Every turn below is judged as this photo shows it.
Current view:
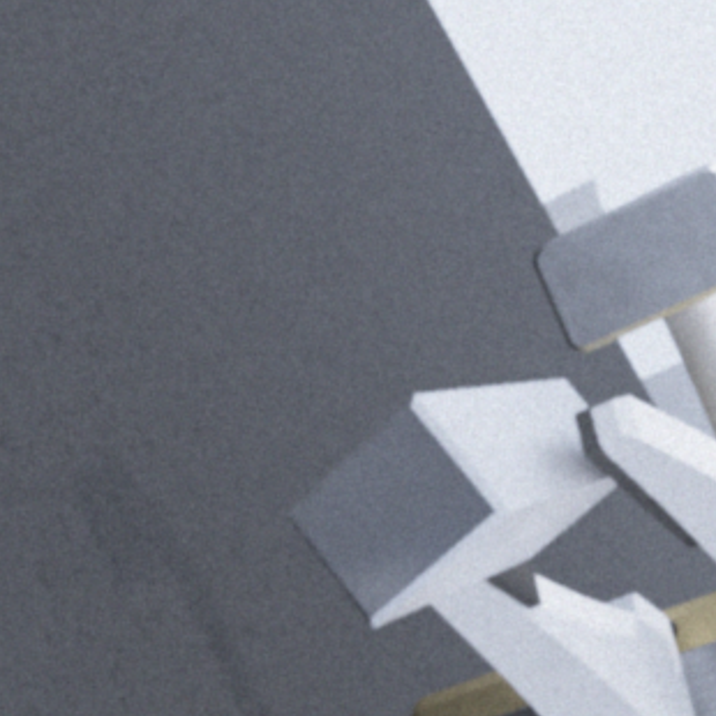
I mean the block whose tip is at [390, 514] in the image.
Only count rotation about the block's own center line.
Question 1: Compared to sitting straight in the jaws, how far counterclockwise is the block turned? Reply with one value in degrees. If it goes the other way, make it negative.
18
